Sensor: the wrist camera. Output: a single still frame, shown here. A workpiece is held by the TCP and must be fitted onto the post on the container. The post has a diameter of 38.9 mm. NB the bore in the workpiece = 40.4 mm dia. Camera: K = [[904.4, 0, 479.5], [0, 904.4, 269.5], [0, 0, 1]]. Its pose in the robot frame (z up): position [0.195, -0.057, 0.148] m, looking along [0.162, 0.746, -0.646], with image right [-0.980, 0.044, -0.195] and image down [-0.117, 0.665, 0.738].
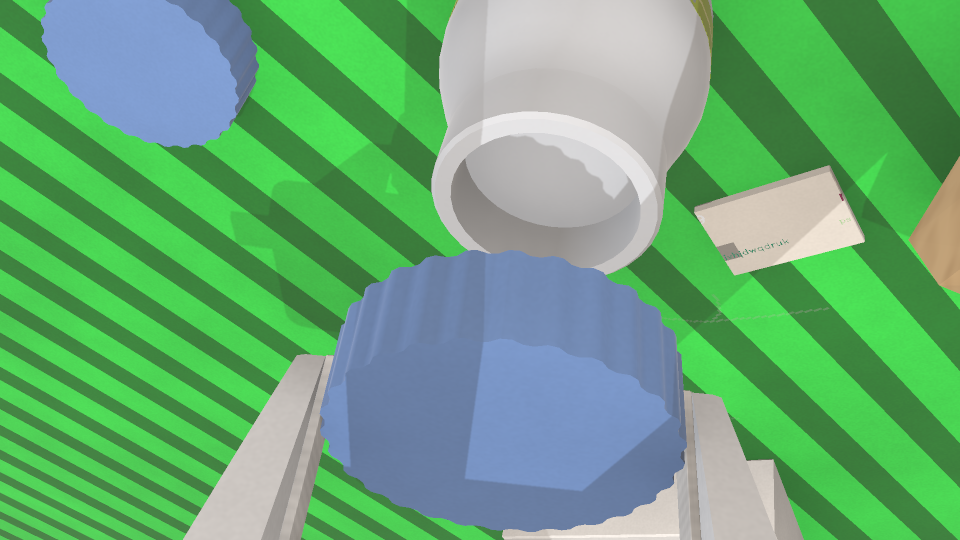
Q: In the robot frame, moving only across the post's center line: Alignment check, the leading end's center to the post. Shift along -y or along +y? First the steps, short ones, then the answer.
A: Move right ≈ 0.3 mm, along [-0.99, 0.14, 0.00]
Move farther from the camera ≈ 7.8 mm, along [0.14, 0.99, 0.00]
y: 0.3 × 0.14 + 7.8 × 0.99 = 7.8 mm
Answer: +y

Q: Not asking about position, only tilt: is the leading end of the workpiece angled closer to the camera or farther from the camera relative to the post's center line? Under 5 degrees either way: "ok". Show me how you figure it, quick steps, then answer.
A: If it were straight, the workpiece would be seen about 55° from end-on
It's seen about 55° from end-on
Its tail end leans 55 - 55 = 0°
Answer: ok

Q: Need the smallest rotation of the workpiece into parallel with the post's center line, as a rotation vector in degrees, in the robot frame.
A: [0, 6, 0]

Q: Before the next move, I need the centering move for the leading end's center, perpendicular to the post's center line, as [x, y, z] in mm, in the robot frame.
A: [0.9, 7.8, 0.0]

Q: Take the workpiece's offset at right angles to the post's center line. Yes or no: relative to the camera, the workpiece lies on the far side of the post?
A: No

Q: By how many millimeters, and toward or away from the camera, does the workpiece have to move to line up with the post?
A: 7.8 mm away from the camera.

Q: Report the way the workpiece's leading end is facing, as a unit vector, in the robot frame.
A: [0.10, 0.00, -1.00]

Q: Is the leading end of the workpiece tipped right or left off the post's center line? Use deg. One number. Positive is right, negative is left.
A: -6

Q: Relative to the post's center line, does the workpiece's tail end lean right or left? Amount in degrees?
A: Right, 6 degrees
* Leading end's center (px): (508, 365)
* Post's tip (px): (544, 207)
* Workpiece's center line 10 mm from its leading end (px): (501, 430)
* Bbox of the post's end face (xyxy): [435, 118, 657, 281]
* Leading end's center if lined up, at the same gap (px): (503, 397)
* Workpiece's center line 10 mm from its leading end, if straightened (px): (494, 429)
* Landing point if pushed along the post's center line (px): (549, 173)
